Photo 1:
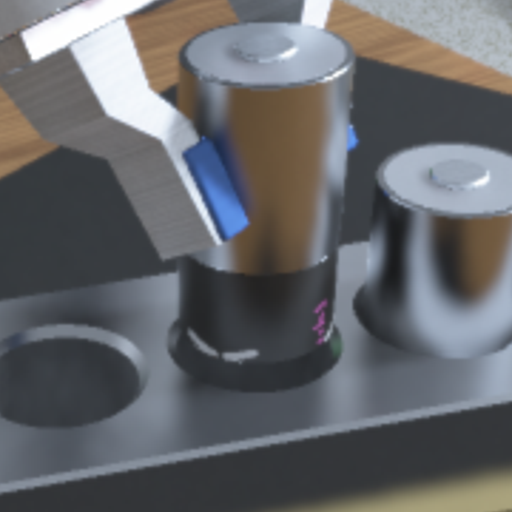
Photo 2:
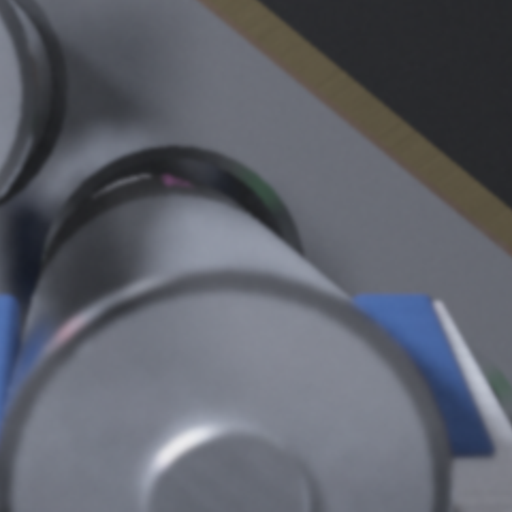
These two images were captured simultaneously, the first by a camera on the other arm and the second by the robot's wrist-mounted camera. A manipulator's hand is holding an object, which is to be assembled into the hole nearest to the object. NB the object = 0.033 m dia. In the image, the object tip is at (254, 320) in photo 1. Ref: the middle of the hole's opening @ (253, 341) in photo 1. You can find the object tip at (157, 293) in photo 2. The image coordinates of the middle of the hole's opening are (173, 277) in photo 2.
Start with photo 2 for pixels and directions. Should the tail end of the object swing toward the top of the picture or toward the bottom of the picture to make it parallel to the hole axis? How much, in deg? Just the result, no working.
0°

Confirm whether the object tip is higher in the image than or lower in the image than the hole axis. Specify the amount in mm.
Lower, 1.5 mm

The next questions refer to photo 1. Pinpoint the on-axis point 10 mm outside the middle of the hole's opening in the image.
(255, 301)

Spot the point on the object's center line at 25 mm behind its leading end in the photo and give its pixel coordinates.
(258, 218)

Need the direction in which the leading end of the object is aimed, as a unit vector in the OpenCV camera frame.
[0.06, 0.81, 0.58]

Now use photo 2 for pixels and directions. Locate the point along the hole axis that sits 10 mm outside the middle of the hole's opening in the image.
(180, 294)

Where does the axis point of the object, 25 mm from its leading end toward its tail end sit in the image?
(175, 347)

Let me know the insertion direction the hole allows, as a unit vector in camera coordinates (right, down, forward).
[-0.02, -0.13, 0.99]

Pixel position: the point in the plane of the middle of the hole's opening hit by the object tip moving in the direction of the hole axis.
(156, 287)

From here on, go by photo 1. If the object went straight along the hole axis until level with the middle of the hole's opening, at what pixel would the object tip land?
(254, 333)
